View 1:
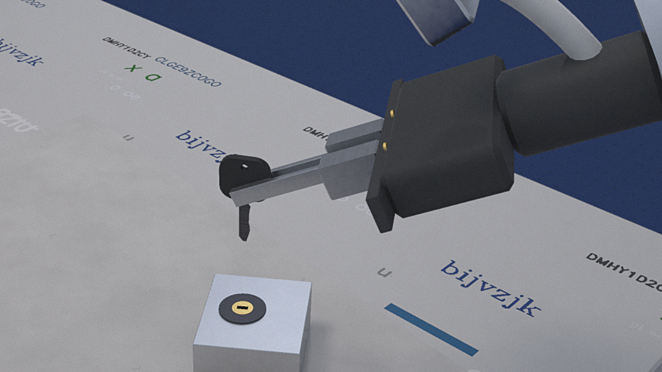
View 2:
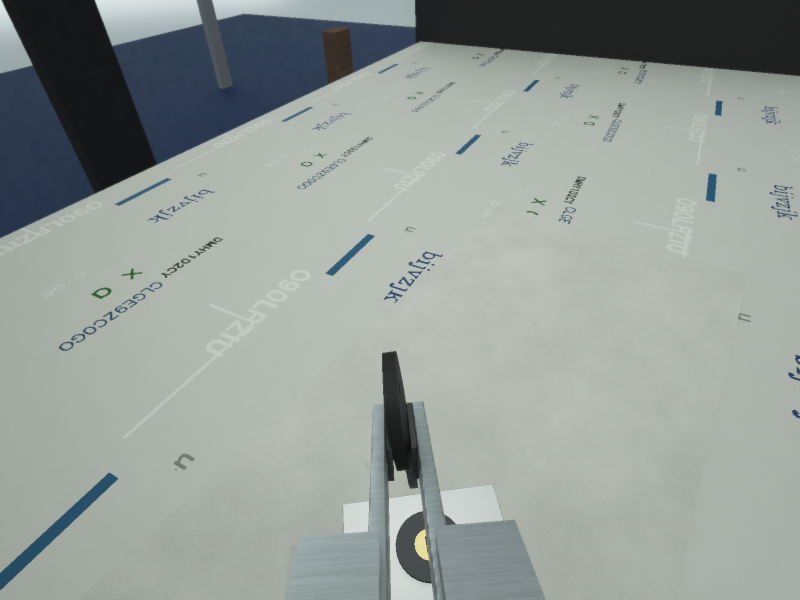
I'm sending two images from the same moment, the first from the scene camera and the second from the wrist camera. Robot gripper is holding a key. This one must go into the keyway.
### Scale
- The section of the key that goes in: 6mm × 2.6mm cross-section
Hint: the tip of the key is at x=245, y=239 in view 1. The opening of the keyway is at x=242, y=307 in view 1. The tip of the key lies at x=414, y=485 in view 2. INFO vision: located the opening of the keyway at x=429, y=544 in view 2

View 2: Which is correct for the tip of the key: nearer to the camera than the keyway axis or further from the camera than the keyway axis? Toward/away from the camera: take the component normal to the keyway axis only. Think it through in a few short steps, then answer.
View 2: bottom at x=414, y=485, keyway at x=429, y=544
View 1: bottom at x=245, y=239, keyway at x=242, y=307
Let g be the gap along the axis, d the offset away from view 2's camera, and s the offset to the right in view 2
s ≈ -5.8 mm
In view 2 it looks 16.3 mm out along the axis: 0.38 g + 0.92 d + 0.03 s = 16.3
In view 1 it looks 36.3 mm out along the axis: 0.79 g + 0.2 d + 0.58 s = 36.3
Solving: g = 51.0 mm, d = -3.2 mm
=> nearer

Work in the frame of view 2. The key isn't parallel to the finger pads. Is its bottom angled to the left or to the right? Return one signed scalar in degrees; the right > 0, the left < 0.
5

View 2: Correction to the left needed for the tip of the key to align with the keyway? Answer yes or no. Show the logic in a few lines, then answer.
Bottom at x=414, y=485, keyway at x=429, y=544
Gap along the axis ≈ 51.3 mm
Pushed straight in, it lands at x=414, y=552
Its miss has a component of 14.9 px to the left
Scale that way ≈ 2.55 px/mm
Offset = 14.9 / 2.55 = 5.8 mm
=> no

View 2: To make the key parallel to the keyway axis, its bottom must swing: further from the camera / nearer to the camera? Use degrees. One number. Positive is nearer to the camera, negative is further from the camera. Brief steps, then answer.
If it were straight, the key would be seen about 28° from end-on
It's seen about 27° from end-on
Its upper end leans 28 - 27 = 1° nearer to the camera, so its bottom points further from the camera
=> 1

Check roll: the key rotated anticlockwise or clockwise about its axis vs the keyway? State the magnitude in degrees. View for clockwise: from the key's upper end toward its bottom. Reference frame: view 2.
clockwise, 4°

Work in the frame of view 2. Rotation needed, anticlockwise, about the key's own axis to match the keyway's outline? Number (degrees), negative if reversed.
4

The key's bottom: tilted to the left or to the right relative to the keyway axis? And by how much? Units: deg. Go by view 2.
right, 6°

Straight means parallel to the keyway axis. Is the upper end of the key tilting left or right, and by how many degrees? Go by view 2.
Left, 6 degrees
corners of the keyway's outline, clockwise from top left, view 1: x=237, y=305, x=248, y=306, x=247, y=309, x=236, y=308
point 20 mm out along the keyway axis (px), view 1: x=242, y=279
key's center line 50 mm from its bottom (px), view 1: x=244, y=164
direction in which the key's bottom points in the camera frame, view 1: [-0.05, 0.80, 0.60]
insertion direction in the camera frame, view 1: [-0.05, 0.86, 0.51]
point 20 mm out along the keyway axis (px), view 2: x=430, y=520
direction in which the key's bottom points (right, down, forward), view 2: [0.13, 0.74, 0.66]
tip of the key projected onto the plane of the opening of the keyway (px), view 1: x=244, y=315
